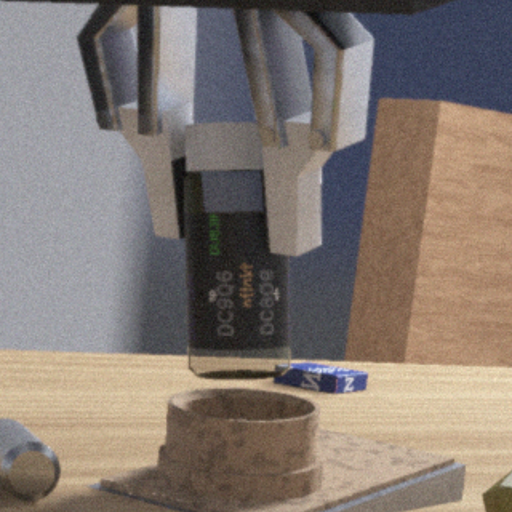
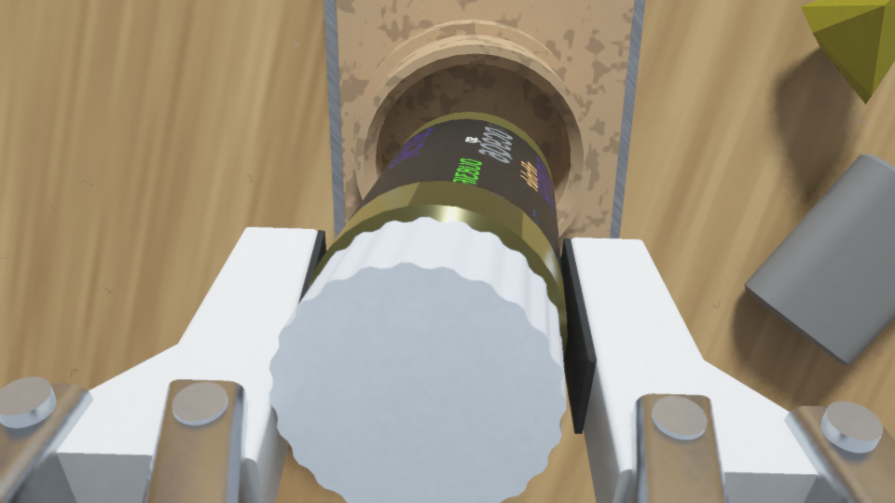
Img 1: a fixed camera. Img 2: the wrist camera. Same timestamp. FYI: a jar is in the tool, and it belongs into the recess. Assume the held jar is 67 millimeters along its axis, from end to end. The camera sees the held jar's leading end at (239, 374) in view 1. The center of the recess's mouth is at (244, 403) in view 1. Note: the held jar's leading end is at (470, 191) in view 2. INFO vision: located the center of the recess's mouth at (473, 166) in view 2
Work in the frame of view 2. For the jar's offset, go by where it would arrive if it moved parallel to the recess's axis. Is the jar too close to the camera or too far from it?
Too far
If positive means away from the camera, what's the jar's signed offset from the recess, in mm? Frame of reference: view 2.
+2.1 mm
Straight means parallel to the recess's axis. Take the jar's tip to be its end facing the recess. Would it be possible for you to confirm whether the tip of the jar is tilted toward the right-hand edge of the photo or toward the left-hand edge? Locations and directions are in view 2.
It is tilted toward the right-hand edge.
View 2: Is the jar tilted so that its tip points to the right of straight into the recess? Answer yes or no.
yes
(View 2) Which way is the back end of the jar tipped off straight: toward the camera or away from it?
The back end is tipped toward the camera.
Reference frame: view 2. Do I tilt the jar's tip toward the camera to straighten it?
Yes.
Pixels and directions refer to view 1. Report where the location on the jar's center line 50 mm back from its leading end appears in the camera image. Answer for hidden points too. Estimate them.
(236, 189)
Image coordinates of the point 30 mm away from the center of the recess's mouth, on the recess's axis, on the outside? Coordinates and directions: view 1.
(249, 296)
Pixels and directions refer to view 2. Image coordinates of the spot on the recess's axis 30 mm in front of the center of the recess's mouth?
(479, 224)
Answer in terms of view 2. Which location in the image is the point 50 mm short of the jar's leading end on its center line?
(436, 318)
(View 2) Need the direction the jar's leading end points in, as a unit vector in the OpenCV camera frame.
[0.10, -0.35, 0.93]
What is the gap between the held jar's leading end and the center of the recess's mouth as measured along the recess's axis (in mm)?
8.4 mm
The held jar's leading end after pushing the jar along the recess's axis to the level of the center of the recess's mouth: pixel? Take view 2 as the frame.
(469, 177)
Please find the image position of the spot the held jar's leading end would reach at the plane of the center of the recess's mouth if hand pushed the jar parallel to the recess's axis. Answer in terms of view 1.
(237, 404)
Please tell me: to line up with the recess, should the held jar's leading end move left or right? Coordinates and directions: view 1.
Right
